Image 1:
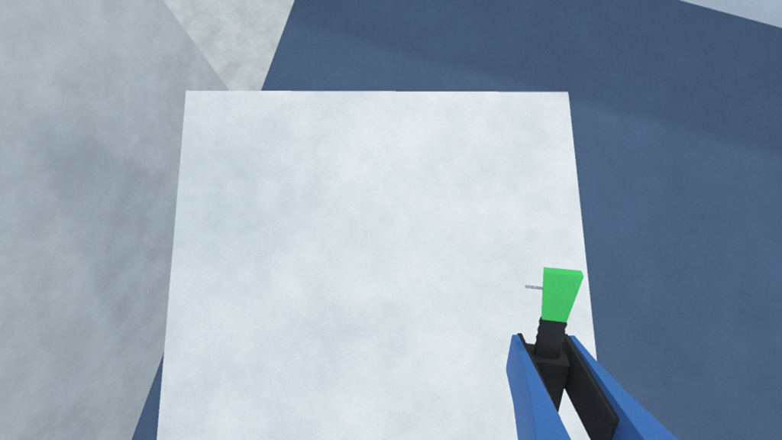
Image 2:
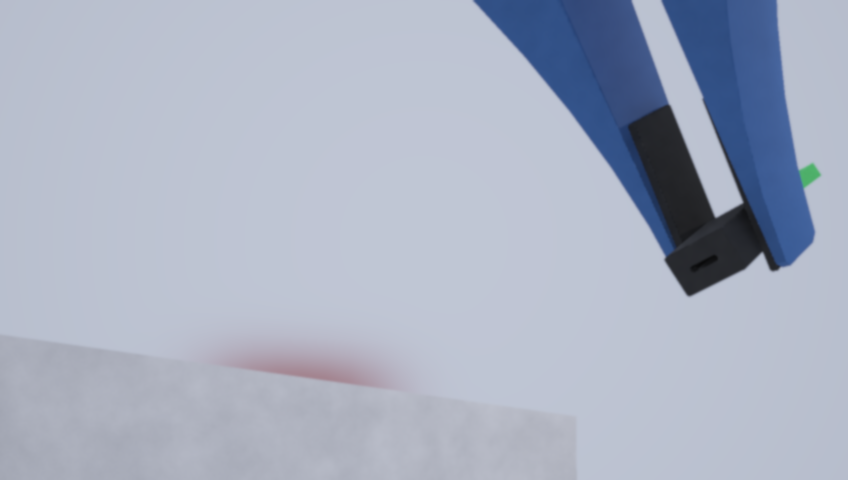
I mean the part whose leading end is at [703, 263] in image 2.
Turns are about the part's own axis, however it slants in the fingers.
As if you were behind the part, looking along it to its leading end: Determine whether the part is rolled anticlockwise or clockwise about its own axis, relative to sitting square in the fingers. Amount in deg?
12° clockwise
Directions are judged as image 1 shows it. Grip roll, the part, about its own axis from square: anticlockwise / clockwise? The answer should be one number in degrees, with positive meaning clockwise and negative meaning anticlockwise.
+12
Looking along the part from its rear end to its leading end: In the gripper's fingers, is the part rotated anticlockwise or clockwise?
Clockwise
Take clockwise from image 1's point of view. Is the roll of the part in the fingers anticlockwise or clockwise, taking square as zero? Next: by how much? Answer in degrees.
12° clockwise
